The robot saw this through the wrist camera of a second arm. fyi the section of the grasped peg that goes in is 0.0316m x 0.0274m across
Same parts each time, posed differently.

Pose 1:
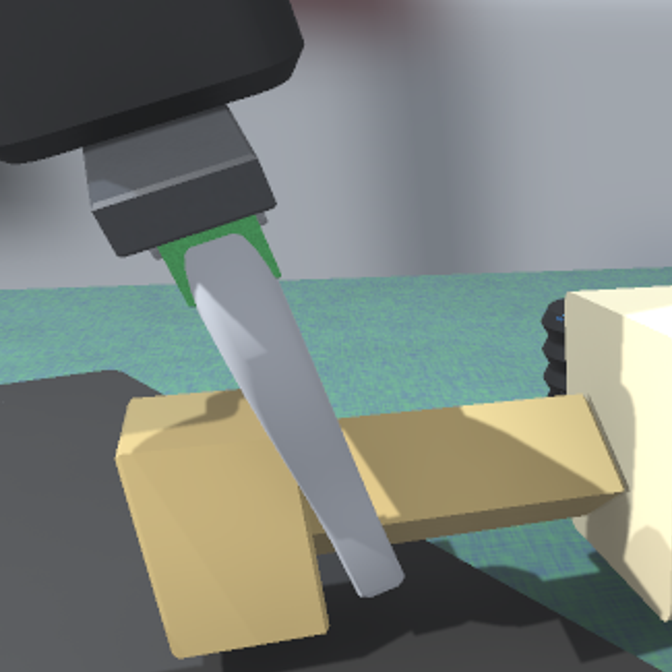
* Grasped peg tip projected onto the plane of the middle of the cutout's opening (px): [601, 466]

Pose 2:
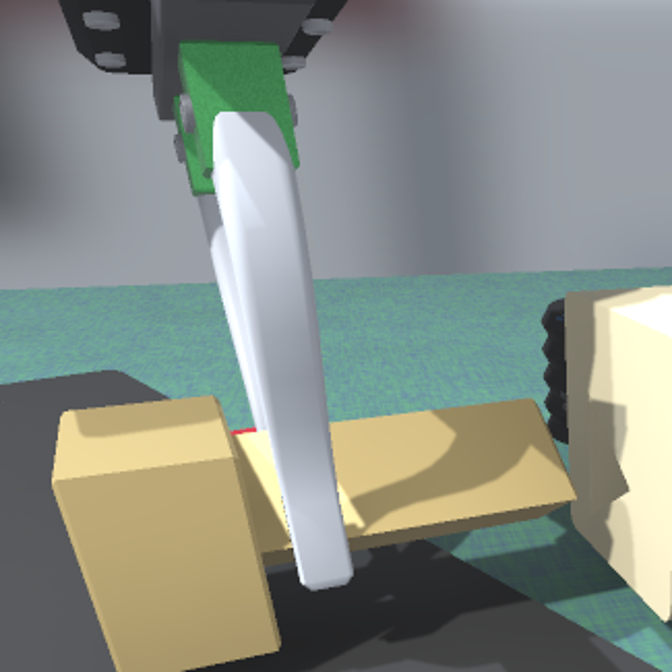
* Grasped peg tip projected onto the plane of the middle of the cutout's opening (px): [598, 466]

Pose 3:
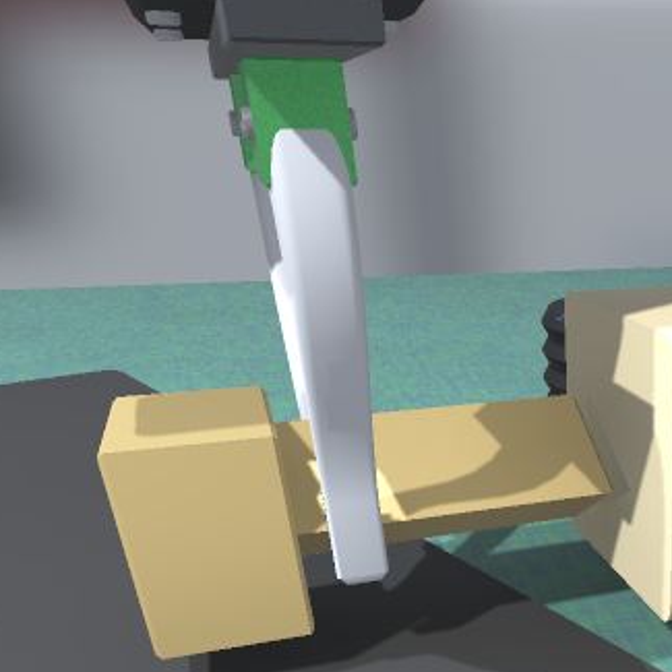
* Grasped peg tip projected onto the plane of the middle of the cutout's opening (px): [601, 466]

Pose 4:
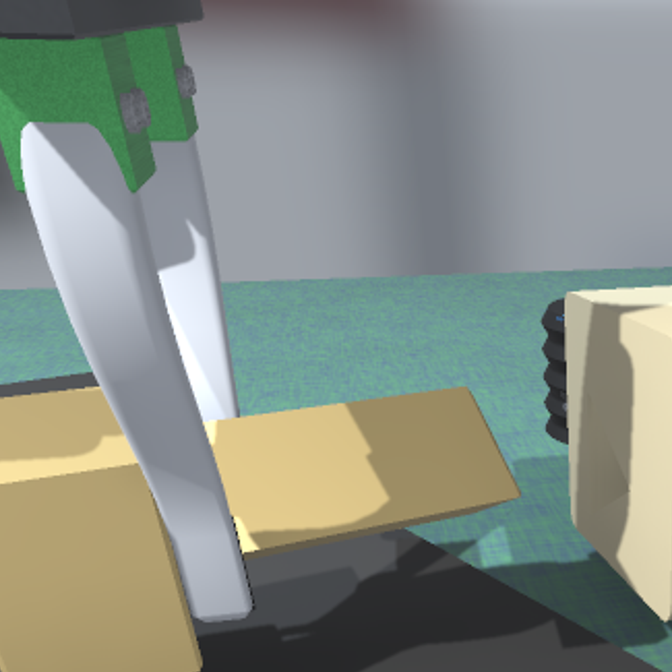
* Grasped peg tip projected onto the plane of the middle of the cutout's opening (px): [607, 451]
